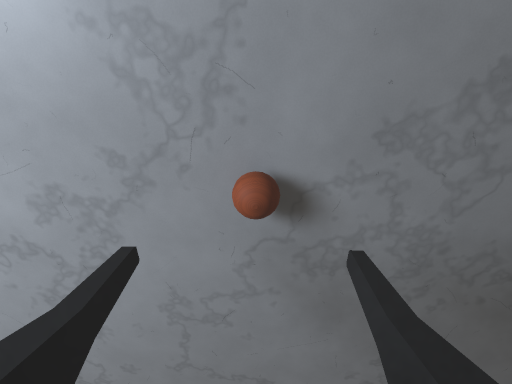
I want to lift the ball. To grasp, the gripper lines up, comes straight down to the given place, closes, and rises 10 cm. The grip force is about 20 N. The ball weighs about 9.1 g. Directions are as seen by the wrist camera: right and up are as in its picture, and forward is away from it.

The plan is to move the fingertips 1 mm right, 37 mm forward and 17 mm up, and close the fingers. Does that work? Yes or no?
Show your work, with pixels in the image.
Open fingertips: (165, 214) and (327, 217)
Their height above the table: 15 mm
Way in: clear.
The fingers overlap it by 11 mm from their tips.
They meet a corner or a slope.
That's too steep for friction to hold.
Answer: No

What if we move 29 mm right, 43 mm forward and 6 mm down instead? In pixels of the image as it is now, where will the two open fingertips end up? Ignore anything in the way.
(208, 247) and (366, 249)

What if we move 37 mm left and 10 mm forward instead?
(80, 249) and (273, 252)

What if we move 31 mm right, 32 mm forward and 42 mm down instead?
(208, 305) and (377, 309)

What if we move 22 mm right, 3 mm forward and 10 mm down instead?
(181, 269) and (388, 273)
